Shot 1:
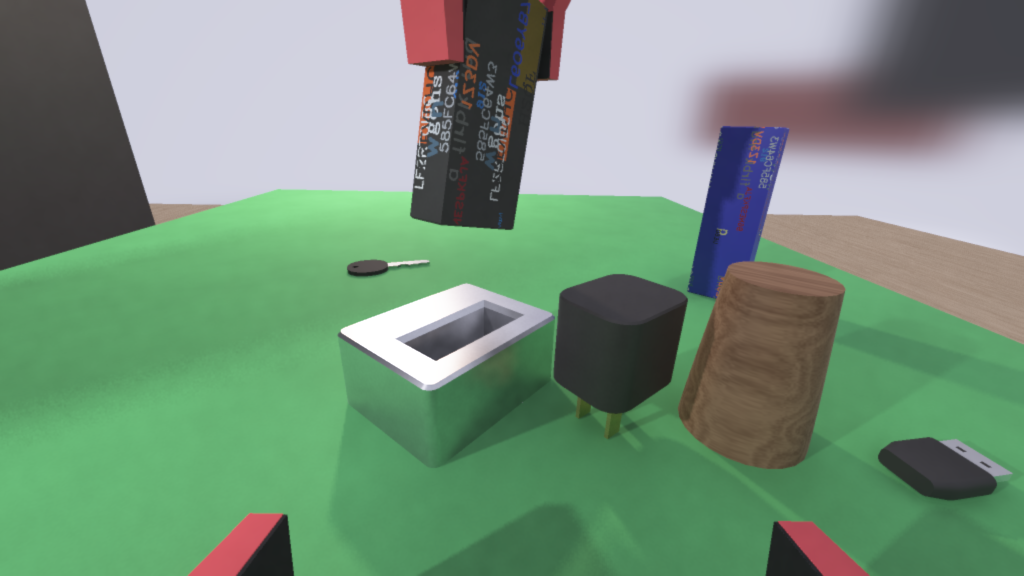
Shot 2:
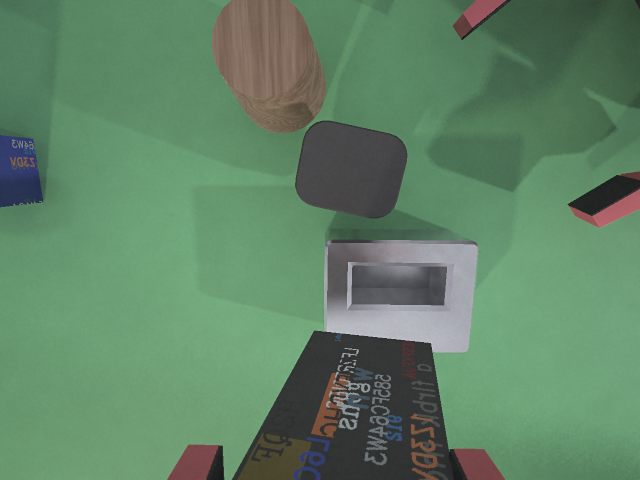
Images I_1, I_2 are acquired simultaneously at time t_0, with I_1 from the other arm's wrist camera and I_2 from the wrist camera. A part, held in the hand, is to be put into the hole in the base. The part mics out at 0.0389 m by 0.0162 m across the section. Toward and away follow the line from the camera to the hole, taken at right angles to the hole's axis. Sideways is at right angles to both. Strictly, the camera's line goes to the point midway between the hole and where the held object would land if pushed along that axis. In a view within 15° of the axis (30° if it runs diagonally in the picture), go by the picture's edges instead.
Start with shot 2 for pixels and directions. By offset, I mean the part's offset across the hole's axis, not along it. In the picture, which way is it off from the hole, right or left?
left
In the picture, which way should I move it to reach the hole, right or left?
right
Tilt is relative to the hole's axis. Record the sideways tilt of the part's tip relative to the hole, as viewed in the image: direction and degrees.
Right, 11.2°
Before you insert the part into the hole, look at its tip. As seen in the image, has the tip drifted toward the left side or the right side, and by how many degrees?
The right side, 11.2 degrees
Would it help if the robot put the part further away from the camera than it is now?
No
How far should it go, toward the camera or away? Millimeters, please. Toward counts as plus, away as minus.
+7 mm
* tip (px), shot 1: (465, 224)
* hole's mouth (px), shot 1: (463, 325)
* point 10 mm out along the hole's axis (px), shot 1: (463, 300)
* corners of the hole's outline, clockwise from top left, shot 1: (402, 338), (484, 302), (517, 314), (436, 356)
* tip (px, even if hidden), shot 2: (369, 357)
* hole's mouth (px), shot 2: (399, 287)
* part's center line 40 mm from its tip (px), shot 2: (355, 442)
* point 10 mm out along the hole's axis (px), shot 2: (405, 295)
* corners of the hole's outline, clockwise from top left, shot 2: (352, 266), (448, 267), (445, 307), (351, 305)
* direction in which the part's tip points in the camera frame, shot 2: [0.22, -0.18, 0.96]
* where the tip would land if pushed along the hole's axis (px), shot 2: (360, 319)
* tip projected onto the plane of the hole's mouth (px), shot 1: (466, 301)
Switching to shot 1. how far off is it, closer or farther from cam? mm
farther, 22 mm
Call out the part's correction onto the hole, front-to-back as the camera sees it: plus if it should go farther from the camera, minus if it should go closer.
-22 mm
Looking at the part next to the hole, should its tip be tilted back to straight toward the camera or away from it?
Its tip should be tilted back away from the camera.
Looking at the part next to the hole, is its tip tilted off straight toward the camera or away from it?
Its tip is tilted off toward the camera.
